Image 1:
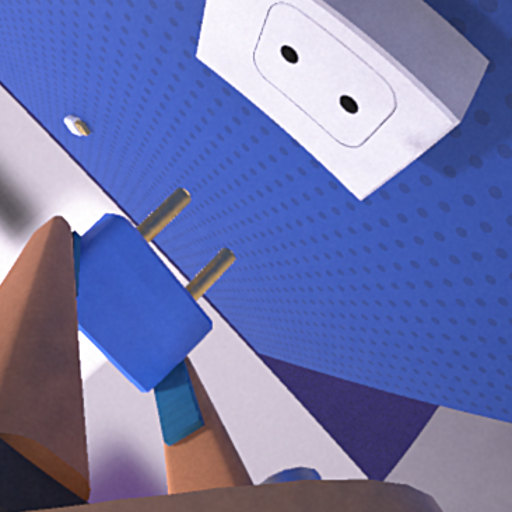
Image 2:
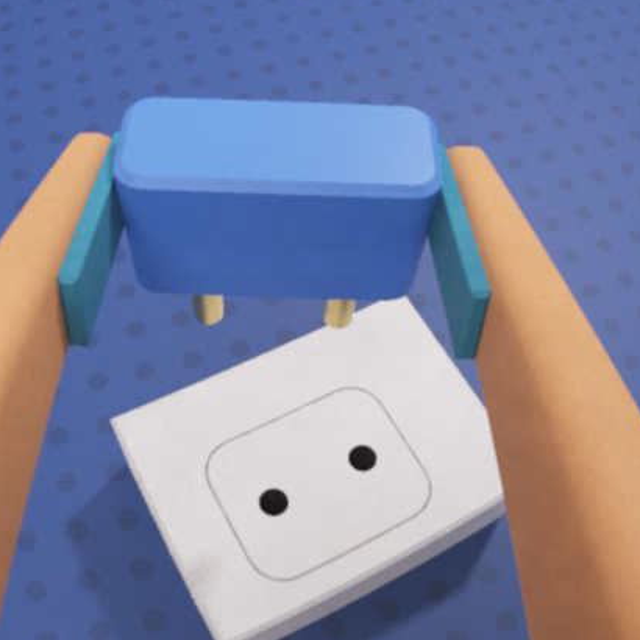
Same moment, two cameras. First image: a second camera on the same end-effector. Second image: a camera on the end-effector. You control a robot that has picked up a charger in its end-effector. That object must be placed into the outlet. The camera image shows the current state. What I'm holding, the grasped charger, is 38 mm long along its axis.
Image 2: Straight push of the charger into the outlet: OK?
Not yet. Turn the charger 29° counterclockwise, as seen from its tail end. Move the charger 10 mm right and 10 mm closer to the camera. Then guide it straight in.
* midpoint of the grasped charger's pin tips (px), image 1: (209, 223)
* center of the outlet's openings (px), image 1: (319, 78)
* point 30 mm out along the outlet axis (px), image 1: (247, 155)
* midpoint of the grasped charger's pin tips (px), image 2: (273, 316)
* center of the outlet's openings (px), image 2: (318, 480)
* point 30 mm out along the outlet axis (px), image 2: (331, 418)
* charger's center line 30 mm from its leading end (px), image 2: (277, 185)
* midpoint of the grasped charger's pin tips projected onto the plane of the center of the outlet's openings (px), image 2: (269, 426)
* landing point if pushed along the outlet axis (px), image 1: (310, 114)
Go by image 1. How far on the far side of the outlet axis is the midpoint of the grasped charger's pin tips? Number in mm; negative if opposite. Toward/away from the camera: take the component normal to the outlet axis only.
14
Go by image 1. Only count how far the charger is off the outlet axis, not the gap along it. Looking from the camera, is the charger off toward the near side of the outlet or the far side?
Far side
